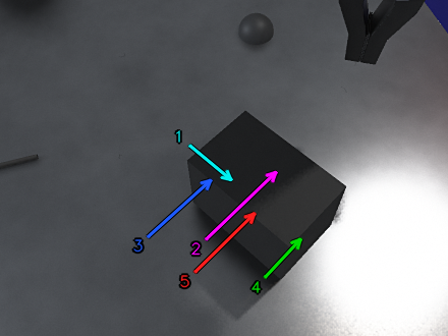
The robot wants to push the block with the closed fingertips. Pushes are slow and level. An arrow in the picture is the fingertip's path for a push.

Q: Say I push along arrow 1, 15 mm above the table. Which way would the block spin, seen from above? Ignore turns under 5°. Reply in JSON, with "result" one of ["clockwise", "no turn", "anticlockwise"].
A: {"result": "no turn"}
